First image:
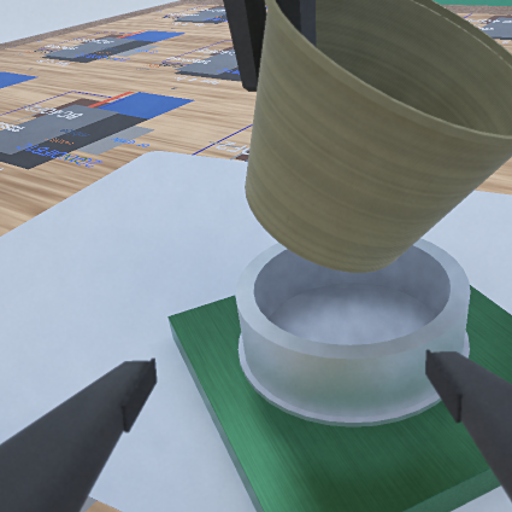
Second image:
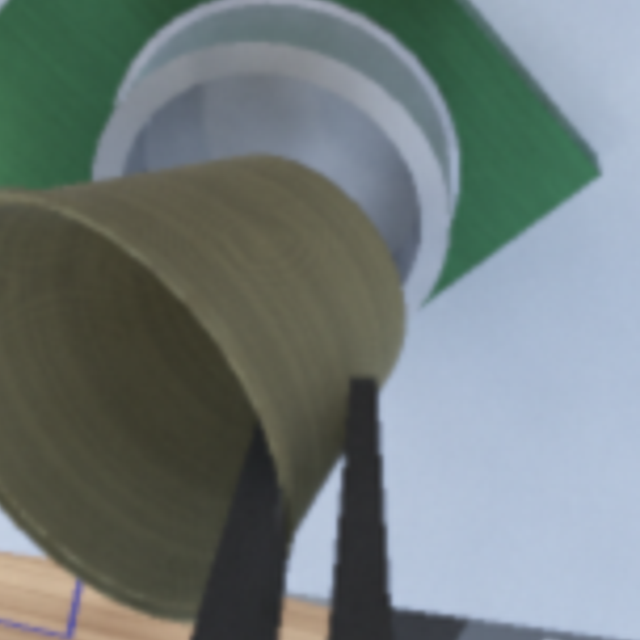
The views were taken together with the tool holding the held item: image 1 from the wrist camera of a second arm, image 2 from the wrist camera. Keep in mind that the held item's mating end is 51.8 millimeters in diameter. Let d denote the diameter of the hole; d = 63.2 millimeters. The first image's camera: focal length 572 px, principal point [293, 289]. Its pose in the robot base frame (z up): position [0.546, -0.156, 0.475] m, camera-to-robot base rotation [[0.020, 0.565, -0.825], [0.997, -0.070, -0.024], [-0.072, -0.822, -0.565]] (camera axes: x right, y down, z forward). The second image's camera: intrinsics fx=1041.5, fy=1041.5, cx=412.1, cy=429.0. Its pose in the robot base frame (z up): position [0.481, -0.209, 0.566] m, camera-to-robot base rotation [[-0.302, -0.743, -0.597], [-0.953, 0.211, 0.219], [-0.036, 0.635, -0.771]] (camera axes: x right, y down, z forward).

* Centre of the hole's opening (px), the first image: [350, 281]
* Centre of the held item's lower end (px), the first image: [326, 208]
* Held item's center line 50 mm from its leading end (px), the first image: [407, 56]
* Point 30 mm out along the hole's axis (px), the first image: [348, 197]
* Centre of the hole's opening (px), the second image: [271, 221]
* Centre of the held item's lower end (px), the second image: [288, 287]
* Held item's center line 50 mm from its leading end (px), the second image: [105, 415]
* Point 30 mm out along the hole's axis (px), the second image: [249, 298]
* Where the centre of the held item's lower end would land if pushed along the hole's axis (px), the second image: [304, 222]
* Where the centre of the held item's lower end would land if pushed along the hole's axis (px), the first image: [329, 279]

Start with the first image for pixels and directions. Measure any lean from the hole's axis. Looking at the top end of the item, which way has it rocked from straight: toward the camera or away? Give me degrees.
Toward the camera, 11°

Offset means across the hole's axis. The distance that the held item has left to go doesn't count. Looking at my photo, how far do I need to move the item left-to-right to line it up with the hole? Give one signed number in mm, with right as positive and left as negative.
+6.7 mm

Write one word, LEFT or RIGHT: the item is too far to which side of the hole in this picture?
LEFT

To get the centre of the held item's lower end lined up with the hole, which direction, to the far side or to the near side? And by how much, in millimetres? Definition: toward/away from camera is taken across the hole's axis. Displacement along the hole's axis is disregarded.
Near side, 1.7 mm

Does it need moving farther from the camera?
No.
